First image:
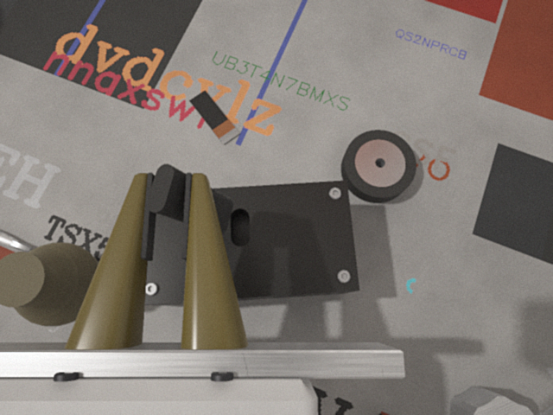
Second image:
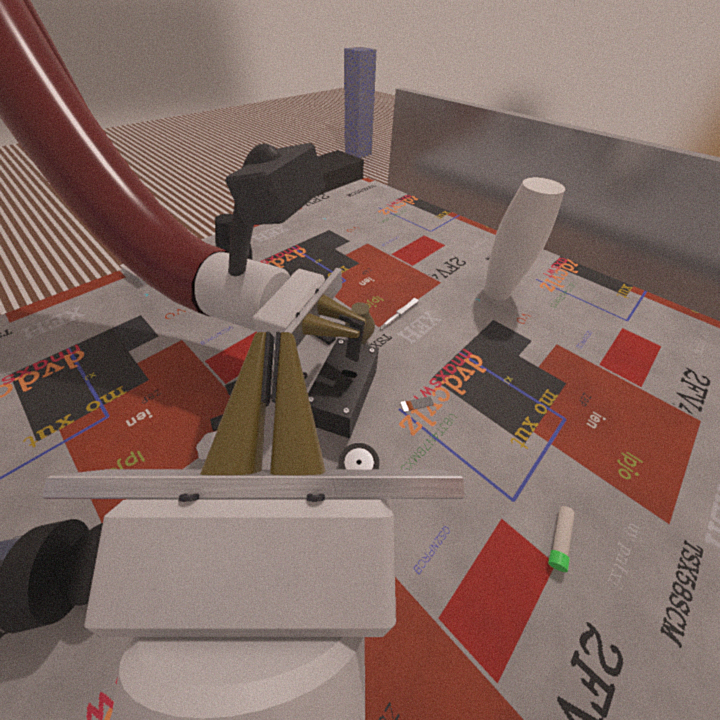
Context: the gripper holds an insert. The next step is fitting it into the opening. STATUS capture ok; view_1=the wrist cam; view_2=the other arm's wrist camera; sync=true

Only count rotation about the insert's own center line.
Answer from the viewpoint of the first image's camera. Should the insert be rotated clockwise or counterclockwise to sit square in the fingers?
Counterclockwise
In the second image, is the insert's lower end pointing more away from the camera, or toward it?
Away
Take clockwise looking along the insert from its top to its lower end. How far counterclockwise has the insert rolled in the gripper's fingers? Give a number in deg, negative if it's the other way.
-15
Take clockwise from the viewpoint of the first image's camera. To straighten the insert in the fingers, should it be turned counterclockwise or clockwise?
Counterclockwise
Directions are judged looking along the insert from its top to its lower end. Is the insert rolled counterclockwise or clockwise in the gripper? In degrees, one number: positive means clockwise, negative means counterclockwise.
15
